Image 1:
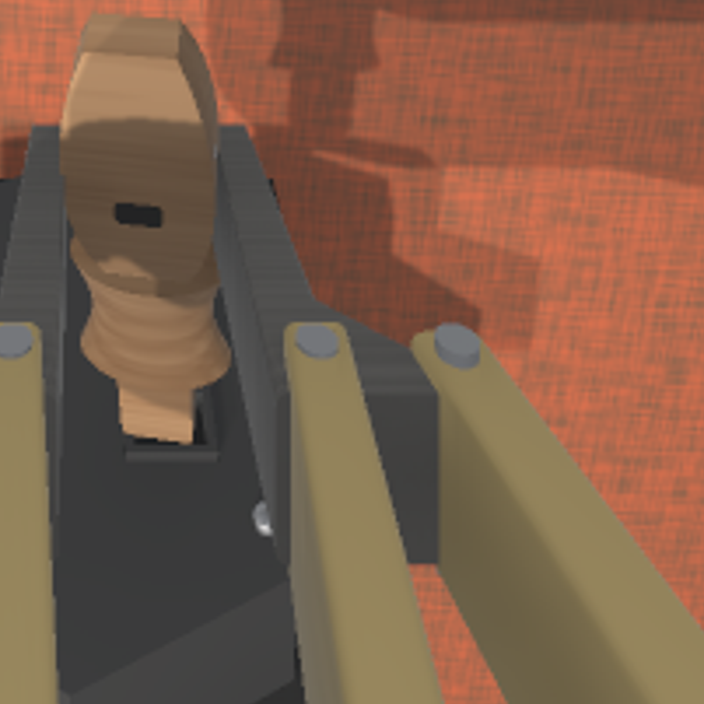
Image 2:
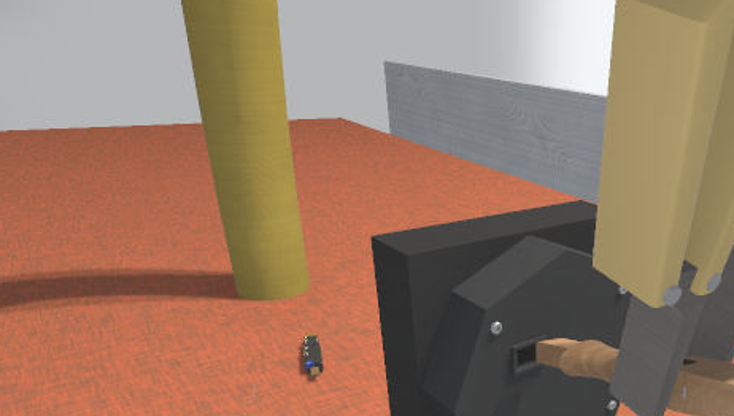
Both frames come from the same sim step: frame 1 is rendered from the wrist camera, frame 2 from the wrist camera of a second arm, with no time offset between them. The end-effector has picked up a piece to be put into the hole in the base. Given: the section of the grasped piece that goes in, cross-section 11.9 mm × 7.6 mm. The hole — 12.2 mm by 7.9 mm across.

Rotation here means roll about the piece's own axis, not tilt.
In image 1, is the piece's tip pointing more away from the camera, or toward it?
away
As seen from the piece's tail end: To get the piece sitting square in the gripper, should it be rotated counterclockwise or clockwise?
counterclockwise
